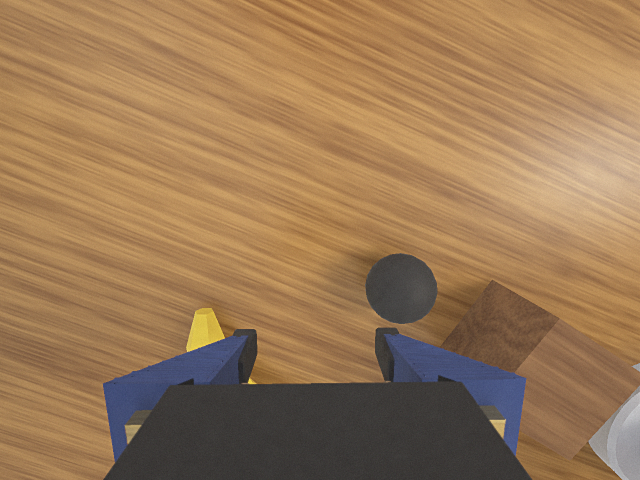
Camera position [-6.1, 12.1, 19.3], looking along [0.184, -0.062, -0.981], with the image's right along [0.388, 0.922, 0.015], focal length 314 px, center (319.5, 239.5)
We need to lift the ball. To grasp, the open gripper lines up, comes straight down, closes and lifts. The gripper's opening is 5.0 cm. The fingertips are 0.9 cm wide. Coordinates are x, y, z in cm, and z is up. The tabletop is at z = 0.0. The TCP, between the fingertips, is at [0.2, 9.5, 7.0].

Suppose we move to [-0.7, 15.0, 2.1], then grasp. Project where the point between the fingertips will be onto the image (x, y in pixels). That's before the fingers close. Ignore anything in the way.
[400, 247]

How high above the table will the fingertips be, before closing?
2.1 cm

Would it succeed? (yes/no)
no

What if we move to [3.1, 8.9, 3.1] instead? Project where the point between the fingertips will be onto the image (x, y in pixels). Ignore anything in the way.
[327, 352]

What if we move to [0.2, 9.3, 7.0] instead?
[313, 342]

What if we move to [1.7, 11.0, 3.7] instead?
[353, 323]

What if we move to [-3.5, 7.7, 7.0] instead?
[242, 279]
